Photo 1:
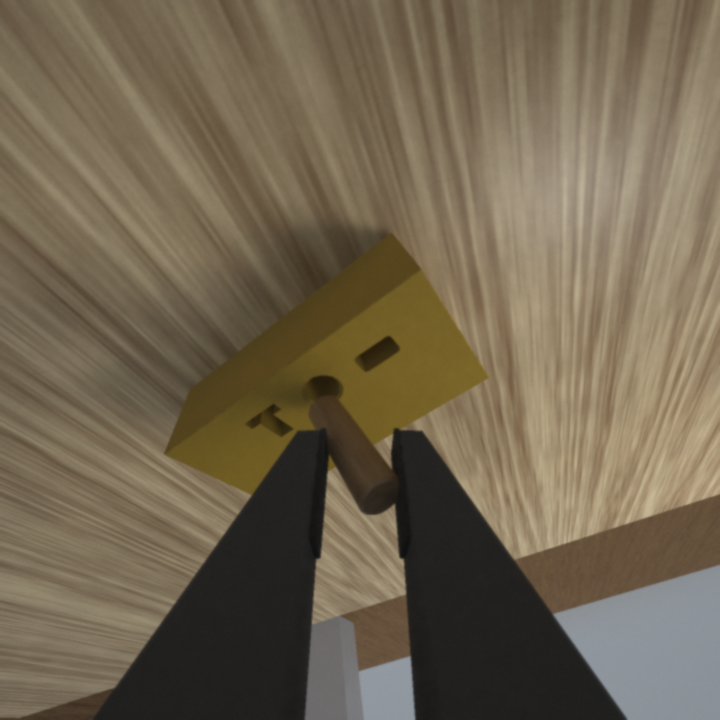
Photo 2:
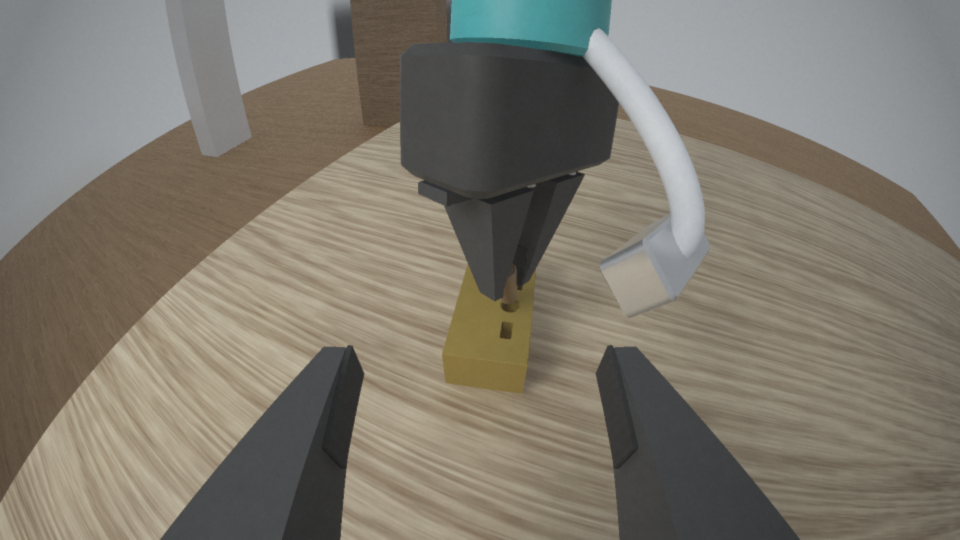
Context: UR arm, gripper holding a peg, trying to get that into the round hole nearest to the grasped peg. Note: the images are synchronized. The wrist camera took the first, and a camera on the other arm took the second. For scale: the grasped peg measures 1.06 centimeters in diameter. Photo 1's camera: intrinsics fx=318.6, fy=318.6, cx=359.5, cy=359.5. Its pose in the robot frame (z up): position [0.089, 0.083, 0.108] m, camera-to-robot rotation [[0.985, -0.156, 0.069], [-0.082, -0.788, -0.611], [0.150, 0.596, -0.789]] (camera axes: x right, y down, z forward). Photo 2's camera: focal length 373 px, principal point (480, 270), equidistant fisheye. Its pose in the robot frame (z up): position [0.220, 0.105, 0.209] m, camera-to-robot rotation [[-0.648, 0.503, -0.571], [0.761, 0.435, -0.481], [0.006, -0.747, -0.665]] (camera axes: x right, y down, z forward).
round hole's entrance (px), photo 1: (322, 391)
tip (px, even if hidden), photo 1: (324, 409)
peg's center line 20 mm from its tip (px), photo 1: (351, 451)
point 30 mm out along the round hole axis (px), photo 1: (329, 474)
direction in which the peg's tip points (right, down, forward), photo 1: [-0.43, -0.41, 0.80]
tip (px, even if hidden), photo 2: (508, 297)
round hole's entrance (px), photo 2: (510, 305)
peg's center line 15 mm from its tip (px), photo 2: (507, 286)
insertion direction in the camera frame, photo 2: [-0.01, 0.75, 0.67]
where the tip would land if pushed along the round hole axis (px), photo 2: (507, 303)
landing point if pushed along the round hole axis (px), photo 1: (323, 395)
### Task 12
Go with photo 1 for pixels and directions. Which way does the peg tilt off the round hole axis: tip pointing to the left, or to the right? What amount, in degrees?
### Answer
17° left
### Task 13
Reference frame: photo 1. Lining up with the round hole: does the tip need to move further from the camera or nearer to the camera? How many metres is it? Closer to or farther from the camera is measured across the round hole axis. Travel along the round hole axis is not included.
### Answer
0.0020 m nearer
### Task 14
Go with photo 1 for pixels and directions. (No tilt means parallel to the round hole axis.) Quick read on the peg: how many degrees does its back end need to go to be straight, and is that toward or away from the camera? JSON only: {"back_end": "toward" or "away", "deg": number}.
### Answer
{"back_end": "away", "deg": 10}
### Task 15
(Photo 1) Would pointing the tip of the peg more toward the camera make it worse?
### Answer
No
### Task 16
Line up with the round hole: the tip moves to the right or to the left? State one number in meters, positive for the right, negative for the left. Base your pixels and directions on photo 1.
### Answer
-0.0001
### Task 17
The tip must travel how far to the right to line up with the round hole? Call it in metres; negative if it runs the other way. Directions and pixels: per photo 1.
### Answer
-0.0001
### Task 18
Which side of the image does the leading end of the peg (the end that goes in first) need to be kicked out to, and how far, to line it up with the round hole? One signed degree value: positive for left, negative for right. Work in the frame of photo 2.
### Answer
3°
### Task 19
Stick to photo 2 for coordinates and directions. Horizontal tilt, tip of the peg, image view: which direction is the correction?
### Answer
Left
